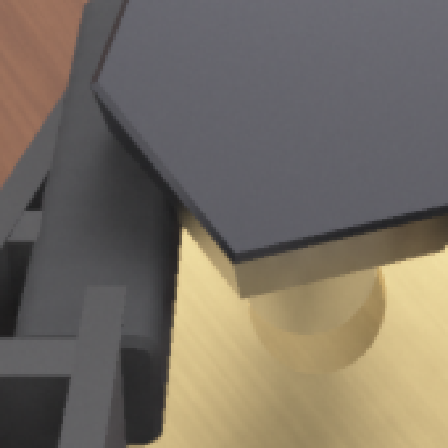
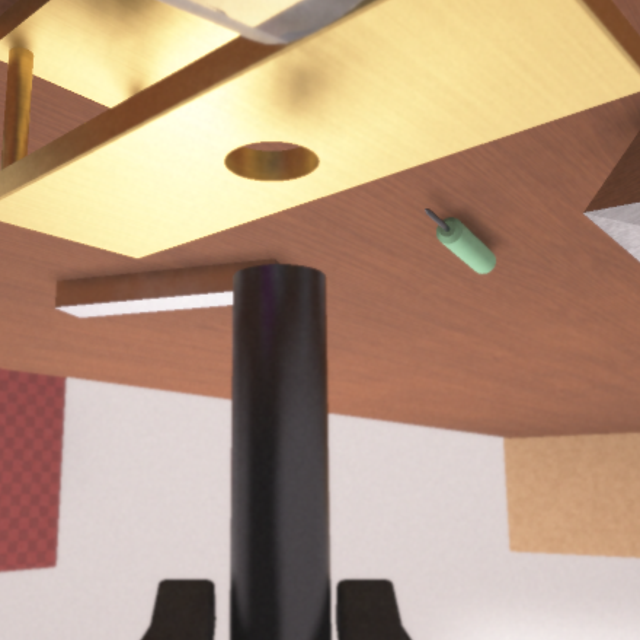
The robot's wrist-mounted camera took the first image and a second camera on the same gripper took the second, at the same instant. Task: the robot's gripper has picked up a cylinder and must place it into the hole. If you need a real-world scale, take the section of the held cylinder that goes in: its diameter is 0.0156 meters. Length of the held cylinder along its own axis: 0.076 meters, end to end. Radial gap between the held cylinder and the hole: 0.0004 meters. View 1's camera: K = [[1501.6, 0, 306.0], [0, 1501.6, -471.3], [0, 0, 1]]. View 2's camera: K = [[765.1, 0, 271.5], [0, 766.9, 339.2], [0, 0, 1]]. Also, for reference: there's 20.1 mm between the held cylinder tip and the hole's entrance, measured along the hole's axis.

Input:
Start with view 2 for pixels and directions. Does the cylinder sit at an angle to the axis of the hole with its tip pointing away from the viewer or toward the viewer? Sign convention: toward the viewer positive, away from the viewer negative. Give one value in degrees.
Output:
-1
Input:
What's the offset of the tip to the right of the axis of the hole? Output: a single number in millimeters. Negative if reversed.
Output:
1.2
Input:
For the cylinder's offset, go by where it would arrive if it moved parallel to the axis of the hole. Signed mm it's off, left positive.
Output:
-1.2 mm
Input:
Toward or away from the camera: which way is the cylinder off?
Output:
Away from the camera
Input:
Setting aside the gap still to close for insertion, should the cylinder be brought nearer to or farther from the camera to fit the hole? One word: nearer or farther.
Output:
nearer
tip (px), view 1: (306, 253)
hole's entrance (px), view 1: (317, 295)
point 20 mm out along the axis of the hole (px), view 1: (318, 261)
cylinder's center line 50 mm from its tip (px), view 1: (305, 135)
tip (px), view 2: (279, 278)
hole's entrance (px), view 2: (271, 162)
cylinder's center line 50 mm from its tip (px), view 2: (280, 594)
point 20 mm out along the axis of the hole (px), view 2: (271, 276)
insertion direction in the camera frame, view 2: [0.00, -0.98, 0.19]
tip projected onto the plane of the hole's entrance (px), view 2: (279, 164)
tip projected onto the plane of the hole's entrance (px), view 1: (306, 288)
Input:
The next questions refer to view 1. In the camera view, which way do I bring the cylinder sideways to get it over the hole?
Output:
To the right
